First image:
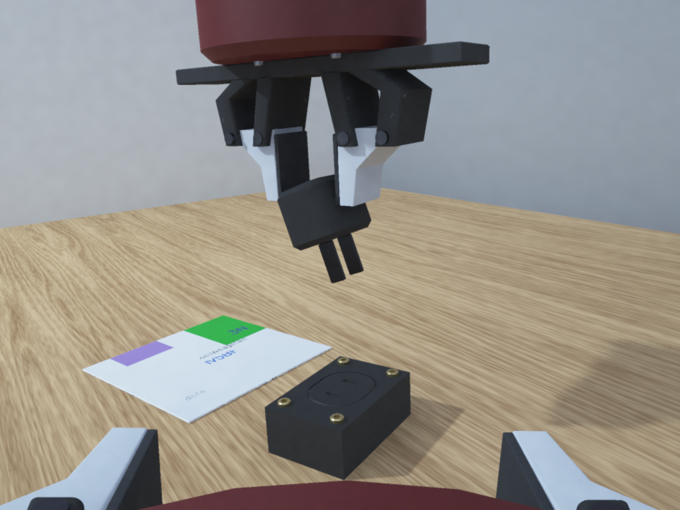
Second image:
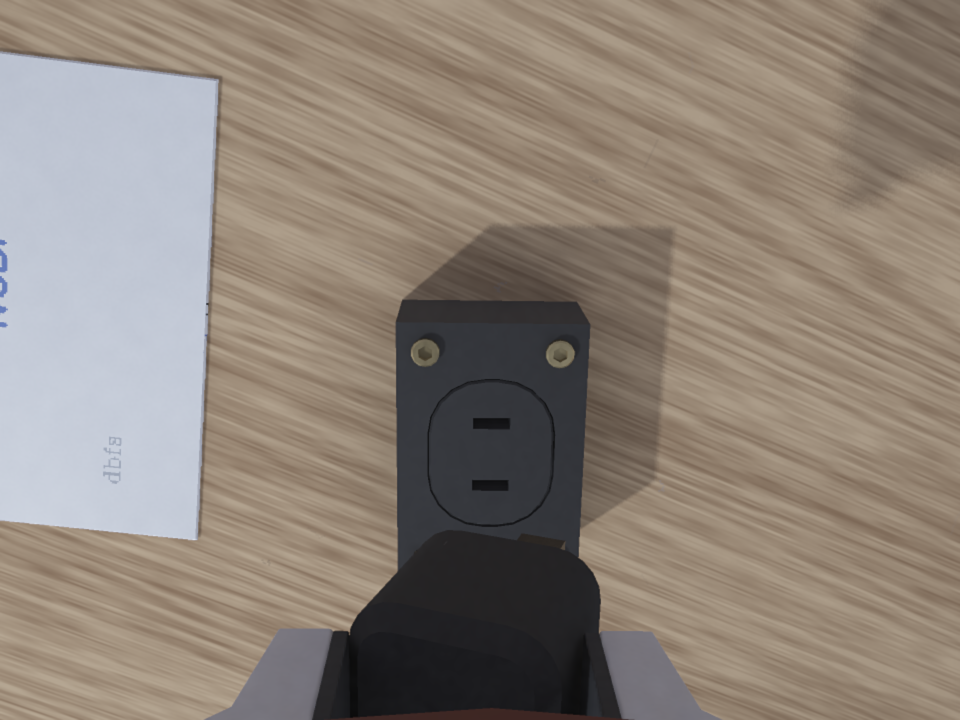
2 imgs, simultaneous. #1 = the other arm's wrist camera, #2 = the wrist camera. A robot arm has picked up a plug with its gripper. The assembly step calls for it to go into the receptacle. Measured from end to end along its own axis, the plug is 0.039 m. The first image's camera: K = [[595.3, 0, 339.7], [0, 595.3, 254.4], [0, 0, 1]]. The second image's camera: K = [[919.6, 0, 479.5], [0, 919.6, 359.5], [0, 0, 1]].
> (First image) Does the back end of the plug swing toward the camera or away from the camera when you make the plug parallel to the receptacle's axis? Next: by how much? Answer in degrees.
toward, 13°
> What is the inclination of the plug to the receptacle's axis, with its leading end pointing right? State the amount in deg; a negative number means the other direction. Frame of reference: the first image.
16
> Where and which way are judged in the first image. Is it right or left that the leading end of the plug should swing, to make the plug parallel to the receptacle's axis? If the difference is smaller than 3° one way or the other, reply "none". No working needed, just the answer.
left
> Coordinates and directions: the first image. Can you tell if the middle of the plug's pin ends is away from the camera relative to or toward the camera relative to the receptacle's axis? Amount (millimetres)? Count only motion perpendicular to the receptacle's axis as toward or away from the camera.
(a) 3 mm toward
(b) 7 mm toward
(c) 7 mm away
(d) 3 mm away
a
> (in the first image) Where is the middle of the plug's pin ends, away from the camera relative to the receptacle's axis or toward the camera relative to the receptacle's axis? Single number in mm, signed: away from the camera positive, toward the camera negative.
-3
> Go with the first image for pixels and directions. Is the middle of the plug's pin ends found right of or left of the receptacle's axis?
right
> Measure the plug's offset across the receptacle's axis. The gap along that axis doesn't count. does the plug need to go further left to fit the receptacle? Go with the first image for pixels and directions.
yes
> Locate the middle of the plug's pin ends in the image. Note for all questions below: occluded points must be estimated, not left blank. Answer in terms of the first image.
(348, 277)
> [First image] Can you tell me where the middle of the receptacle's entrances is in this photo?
(342, 387)
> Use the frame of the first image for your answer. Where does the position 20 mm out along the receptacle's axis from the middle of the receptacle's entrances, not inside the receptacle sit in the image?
(339, 342)
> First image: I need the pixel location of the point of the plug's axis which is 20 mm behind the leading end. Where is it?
(331, 228)
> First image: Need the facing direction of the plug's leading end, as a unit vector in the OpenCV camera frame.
[0.33, 0.94, 0.03]
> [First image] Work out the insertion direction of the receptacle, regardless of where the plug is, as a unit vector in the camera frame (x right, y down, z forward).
[0.05, 0.97, 0.25]
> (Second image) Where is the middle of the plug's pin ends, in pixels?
(541, 581)
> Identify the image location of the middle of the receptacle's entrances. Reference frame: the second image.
(491, 454)
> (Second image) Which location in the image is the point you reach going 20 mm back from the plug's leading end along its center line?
(498, 656)
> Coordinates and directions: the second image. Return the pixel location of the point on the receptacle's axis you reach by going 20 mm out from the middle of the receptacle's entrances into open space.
(494, 497)
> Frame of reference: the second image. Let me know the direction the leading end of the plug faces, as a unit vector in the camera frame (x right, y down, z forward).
[0.33, -0.23, 0.91]
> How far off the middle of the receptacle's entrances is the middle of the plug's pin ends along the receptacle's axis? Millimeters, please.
48 mm
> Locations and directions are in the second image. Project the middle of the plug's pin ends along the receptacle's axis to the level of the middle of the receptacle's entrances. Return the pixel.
(520, 455)
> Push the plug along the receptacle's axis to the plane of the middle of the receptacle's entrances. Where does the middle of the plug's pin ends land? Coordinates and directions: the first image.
(353, 391)
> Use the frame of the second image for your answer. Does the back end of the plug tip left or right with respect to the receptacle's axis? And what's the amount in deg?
left, 20°
